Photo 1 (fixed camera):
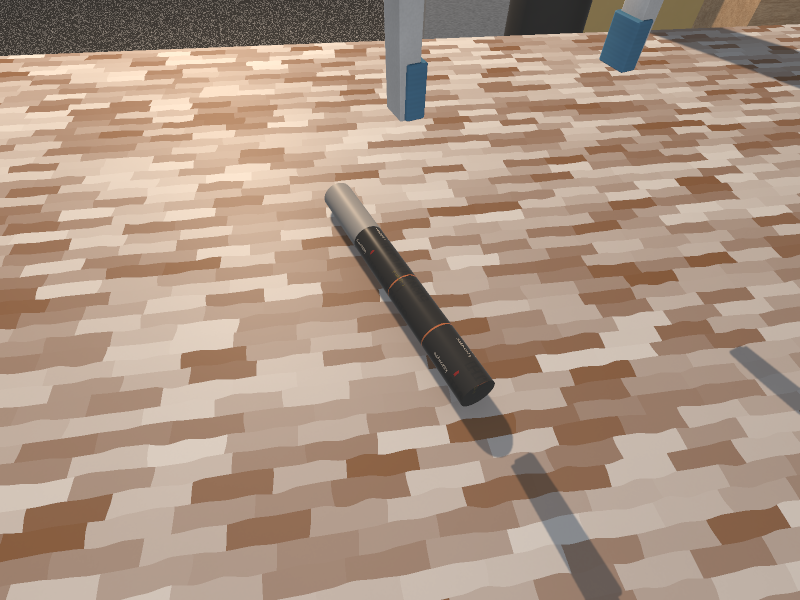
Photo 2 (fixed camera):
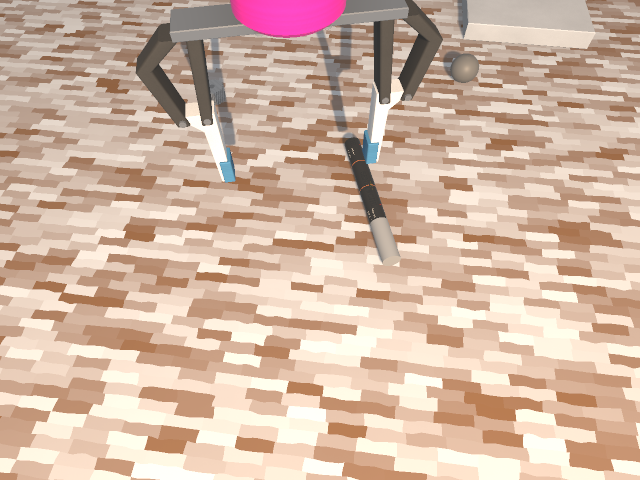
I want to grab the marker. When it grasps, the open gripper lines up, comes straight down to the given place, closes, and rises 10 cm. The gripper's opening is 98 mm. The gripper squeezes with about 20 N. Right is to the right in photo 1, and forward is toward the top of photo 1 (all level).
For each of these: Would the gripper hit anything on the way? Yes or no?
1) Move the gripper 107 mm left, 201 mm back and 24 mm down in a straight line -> No
